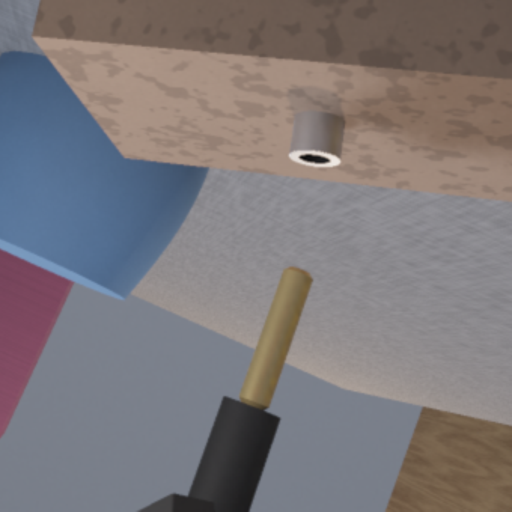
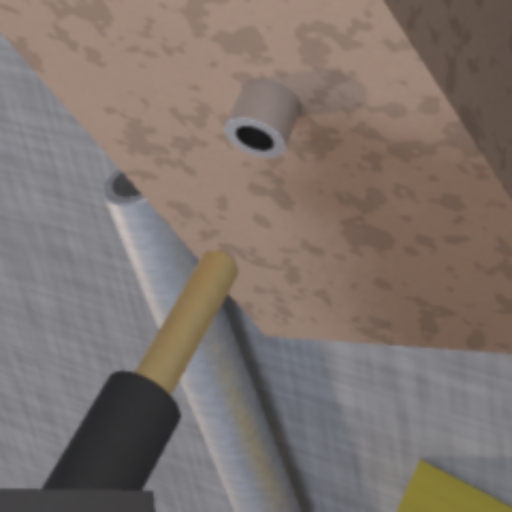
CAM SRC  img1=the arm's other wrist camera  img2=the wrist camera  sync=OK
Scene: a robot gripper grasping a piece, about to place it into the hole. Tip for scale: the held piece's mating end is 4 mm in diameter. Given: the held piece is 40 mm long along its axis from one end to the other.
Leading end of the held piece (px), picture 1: (299, 270)
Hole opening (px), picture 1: (314, 158)
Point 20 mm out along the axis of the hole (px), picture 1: (295, 305)
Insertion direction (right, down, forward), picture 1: [0.16, -0.95, 0.28]
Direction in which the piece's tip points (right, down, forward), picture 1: [0.35, -0.90, 0.26]
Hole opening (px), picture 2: (254, 138)
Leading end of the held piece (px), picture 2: (222, 260)
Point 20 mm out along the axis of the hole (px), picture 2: (191, 295)
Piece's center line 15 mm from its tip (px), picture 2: (158, 374)
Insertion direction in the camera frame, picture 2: [0.40, -0.73, 0.55]
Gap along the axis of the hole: 15.8 mm
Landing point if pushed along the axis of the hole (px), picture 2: (271, 137)
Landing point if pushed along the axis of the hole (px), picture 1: (315, 154)

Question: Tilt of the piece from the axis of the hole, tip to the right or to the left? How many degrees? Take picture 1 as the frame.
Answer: Right, 12 degrees

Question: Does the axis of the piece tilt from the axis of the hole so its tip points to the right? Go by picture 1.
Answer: Yes

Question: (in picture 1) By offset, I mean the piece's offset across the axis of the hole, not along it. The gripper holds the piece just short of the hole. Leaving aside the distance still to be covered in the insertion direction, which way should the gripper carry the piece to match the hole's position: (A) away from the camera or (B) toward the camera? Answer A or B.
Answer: A

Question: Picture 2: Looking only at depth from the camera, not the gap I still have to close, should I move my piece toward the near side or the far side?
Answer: Toward the far side.

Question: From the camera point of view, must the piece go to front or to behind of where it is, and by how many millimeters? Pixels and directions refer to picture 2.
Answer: To behind, 1.3 mm
